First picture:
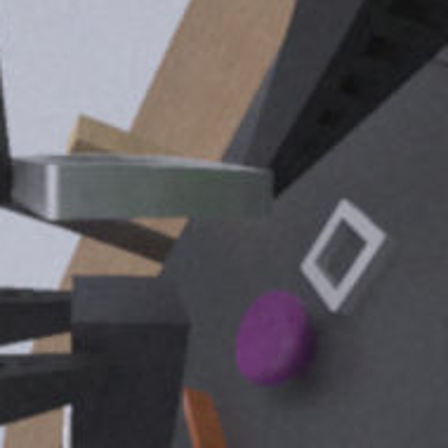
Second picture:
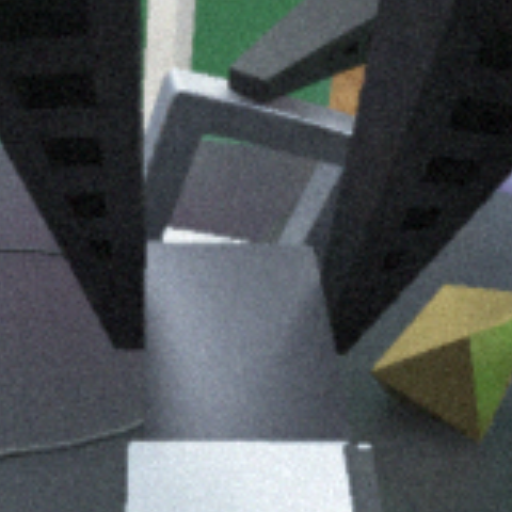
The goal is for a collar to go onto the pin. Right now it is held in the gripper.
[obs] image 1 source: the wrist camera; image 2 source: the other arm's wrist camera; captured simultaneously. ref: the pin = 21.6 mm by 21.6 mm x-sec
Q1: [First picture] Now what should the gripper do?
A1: Tilt the collar's back end 8 degrees toward the viewer, pivoting on its leading end. Twist it 17 degrees clockwise, as seen from its back end. Shift the collar 1.2 mm to the right and 5.1 mm away from the viewer. Then slide it straight on.
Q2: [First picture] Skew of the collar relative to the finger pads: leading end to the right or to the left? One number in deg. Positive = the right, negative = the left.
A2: 0
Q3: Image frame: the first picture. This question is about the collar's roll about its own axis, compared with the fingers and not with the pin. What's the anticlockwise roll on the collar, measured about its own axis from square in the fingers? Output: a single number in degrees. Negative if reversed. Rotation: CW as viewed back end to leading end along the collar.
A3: 17
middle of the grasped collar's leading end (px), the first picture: [125, 201]
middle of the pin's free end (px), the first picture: [126, 296]
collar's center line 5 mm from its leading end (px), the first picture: [126, 172]
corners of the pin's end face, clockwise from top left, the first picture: [72, 274], [172, 276], [190, 324], [71, 321]
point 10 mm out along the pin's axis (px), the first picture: [129, 248]
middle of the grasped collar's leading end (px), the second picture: [249, 209]
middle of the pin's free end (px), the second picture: [225, 301]
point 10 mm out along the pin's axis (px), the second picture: [221, 257]
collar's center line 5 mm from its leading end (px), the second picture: [242, 191]
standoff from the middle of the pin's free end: 20.5 mm
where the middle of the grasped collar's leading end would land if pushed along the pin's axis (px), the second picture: [261, 293]
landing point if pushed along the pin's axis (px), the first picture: [119, 307]
